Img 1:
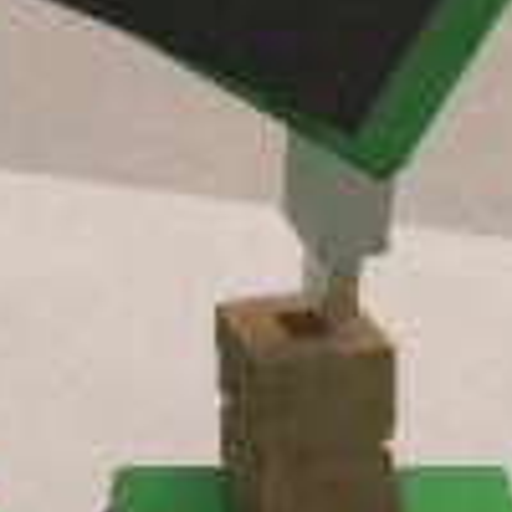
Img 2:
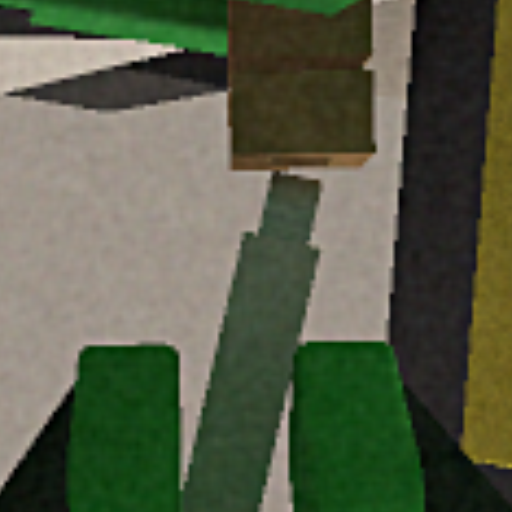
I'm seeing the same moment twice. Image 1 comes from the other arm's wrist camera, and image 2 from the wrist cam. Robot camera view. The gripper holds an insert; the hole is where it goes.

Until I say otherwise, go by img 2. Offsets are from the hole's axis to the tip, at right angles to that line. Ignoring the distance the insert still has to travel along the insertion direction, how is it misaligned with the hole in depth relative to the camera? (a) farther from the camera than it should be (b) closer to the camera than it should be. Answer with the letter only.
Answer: a
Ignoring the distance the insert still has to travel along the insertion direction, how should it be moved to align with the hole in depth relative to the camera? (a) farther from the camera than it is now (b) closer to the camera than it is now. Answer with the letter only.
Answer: b
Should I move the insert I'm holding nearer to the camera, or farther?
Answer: I should move it nearer.
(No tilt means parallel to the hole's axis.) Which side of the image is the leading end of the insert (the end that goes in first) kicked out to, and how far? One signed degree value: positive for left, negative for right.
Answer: -14°
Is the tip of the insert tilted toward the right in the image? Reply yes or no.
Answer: yes
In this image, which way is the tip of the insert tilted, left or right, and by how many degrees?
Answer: Right, 14 degrees
